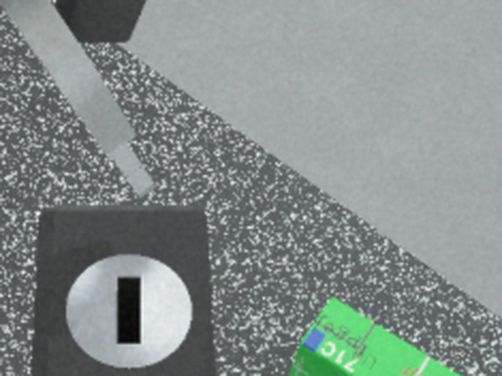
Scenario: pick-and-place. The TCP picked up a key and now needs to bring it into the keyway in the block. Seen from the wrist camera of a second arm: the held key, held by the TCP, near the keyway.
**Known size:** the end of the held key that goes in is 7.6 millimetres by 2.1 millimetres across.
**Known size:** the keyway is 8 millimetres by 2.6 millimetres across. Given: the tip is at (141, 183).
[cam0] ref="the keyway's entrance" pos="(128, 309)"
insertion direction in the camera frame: [0.00, 0.60, 0.80]
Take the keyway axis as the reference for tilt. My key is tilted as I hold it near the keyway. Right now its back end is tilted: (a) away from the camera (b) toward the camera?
b
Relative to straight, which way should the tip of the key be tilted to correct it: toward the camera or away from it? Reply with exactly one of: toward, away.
toward
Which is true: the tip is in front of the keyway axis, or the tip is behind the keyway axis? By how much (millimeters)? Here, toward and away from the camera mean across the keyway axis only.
behind, 13 mm
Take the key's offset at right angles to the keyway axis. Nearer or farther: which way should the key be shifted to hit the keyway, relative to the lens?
Nearer
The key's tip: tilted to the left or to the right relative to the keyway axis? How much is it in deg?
right, 16°
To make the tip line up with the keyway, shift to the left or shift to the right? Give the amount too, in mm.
left, 1 mm
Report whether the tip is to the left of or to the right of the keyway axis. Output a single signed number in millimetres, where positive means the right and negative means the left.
+1
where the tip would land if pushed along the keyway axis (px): (140, 205)
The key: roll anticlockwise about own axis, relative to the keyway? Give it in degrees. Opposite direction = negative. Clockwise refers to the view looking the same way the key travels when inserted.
+30
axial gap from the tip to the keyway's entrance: 5 mm
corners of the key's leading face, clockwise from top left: (128, 181), (143, 171), (153, 185), (138, 196)
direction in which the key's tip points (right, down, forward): [0.28, 0.46, 0.84]
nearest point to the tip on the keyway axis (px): (129, 289)
